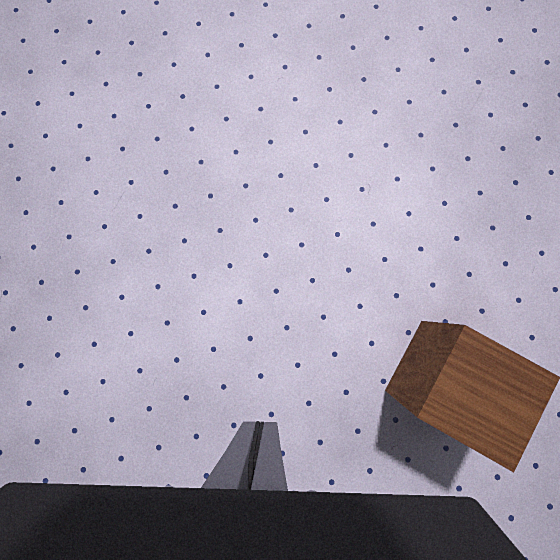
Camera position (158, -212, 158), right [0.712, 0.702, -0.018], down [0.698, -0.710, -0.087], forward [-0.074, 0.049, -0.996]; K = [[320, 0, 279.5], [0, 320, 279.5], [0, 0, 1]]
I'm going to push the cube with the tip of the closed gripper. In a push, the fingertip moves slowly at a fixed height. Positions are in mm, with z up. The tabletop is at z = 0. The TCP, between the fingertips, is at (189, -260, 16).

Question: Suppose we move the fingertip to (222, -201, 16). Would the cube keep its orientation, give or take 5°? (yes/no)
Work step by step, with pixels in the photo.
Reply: The push goes from (259, 440) to (411, 396).
In the photo, it goes mostly right.
The center of mass is at (460, 384). Projected to the push's height, it's at (456, 383).
The push's line passes through the center of mass.
Pushing right, through the center of mass, slides it with almost no turn.
Answer: yes
